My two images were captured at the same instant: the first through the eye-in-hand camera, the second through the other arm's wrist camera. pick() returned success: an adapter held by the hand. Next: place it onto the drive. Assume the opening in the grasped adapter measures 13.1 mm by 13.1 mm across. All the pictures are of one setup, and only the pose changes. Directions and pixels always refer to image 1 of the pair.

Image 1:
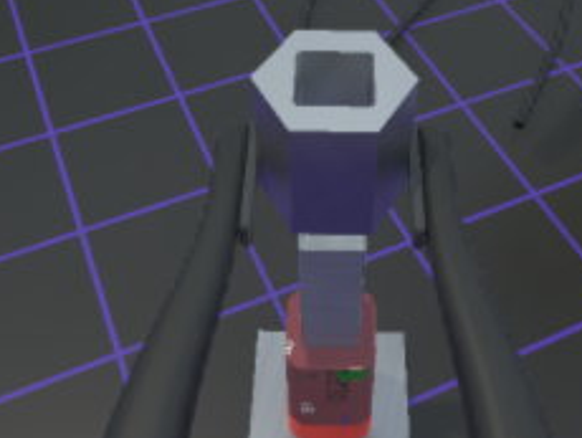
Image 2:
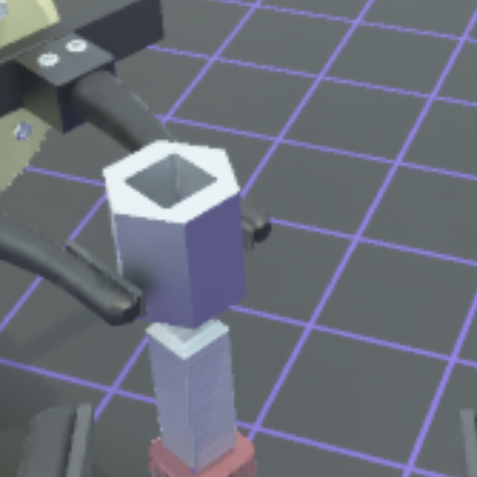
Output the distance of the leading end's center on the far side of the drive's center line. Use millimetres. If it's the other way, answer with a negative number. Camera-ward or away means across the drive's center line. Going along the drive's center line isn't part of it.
0.0
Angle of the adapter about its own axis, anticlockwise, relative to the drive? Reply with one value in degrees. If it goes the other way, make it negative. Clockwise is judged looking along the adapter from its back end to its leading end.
0
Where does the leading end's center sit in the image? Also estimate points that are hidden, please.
[333, 183]

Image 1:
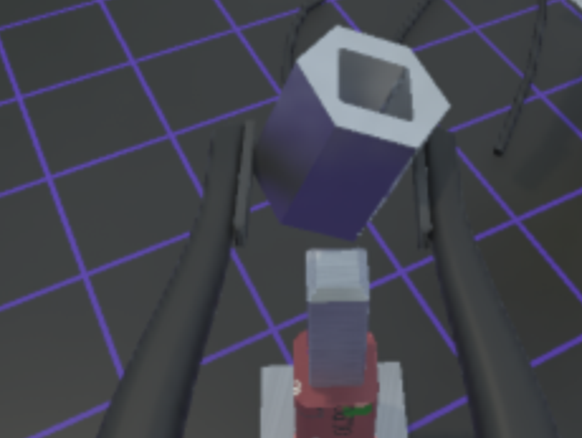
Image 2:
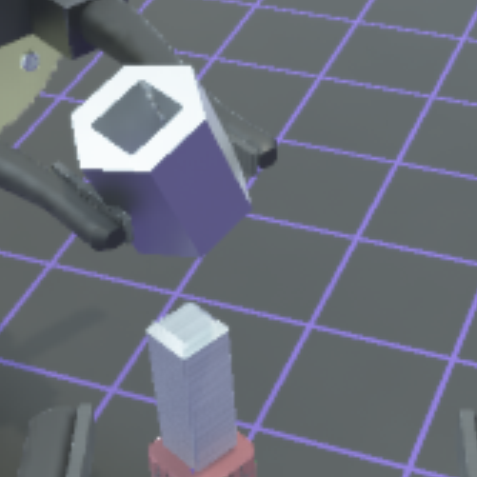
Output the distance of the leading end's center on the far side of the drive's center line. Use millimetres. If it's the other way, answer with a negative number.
-0.2
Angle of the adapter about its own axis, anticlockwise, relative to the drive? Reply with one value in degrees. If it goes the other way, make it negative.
-3
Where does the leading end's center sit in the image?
[318, 181]

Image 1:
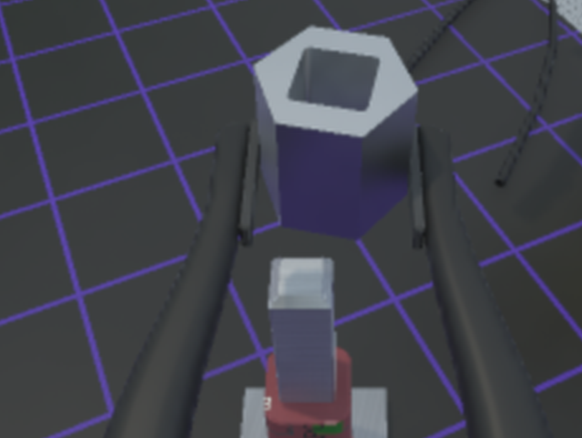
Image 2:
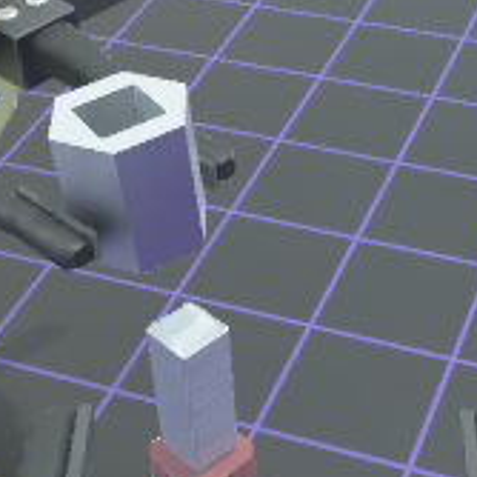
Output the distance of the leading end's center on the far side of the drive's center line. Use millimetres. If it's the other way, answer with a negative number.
-0.9
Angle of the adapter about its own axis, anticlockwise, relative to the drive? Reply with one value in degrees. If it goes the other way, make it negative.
-11
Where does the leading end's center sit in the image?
[333, 183]

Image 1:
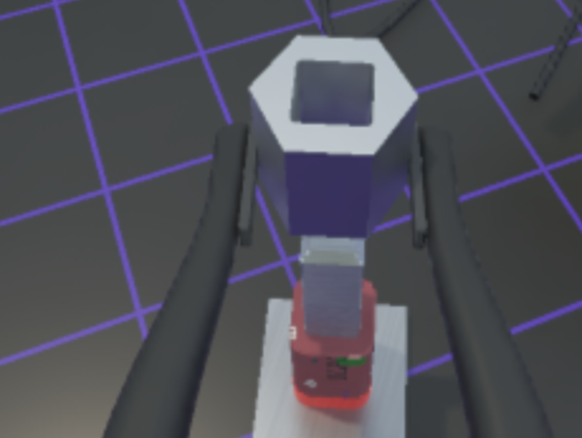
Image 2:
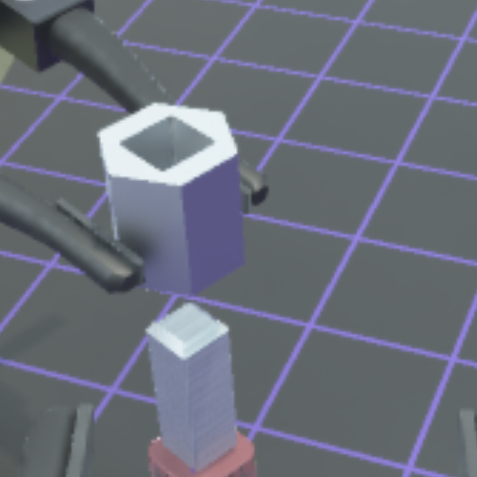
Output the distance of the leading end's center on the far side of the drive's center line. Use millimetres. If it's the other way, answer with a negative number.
0.0
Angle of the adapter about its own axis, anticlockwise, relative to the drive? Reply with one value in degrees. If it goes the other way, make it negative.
0
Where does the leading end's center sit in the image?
[332, 181]
